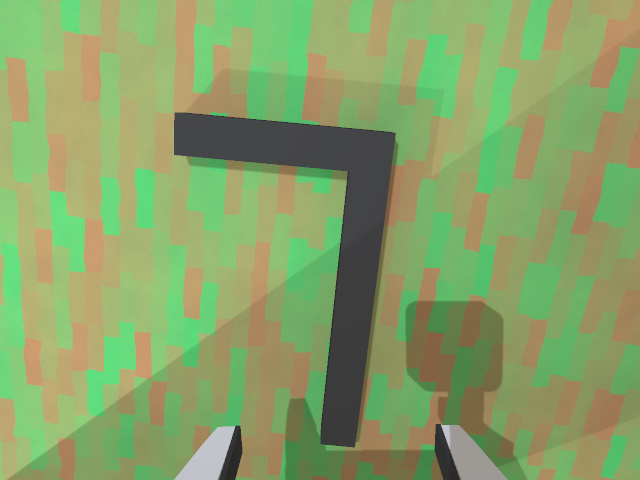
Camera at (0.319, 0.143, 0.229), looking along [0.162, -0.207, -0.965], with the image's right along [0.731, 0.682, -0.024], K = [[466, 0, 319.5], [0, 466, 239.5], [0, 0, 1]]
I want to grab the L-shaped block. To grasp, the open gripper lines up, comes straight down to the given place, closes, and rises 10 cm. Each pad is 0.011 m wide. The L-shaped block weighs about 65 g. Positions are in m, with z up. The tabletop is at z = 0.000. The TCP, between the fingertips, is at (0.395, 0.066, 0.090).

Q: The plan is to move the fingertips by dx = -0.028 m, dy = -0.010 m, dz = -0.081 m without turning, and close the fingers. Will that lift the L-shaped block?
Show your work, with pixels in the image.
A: Open fingertips: (215, 311) and (346, 309)
Their height above the table: 0.009 m
Way in: a finger hits the L-shaped block at (350, 323).
Answer: No.

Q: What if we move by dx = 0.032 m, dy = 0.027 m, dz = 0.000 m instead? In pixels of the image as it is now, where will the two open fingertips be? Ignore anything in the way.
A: (360, 445) and (555, 444)

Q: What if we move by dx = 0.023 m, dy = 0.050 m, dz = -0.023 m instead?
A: (382, 352) and (560, 350)

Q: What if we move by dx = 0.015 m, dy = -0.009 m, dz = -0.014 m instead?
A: (262, 450) and (436, 449)
